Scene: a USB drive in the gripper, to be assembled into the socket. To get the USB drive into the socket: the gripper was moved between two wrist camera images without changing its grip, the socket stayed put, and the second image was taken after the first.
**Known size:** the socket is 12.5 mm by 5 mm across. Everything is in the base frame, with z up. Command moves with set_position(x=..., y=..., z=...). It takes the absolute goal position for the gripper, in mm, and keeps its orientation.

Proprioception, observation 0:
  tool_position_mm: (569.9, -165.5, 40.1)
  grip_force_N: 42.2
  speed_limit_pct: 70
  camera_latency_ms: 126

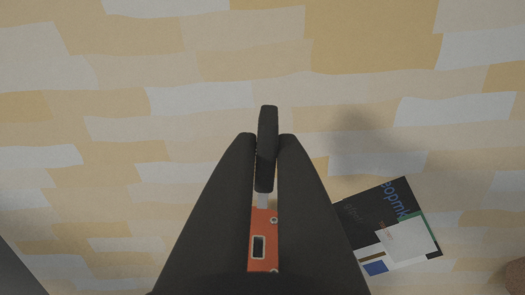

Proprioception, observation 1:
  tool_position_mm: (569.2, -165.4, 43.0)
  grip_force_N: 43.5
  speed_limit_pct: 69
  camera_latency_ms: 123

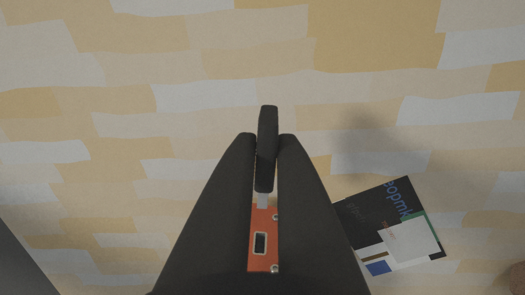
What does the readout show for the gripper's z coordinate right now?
43.0 mm

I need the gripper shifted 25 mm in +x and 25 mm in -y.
set_position(x=594.2, y=-190.4, z=43.0)
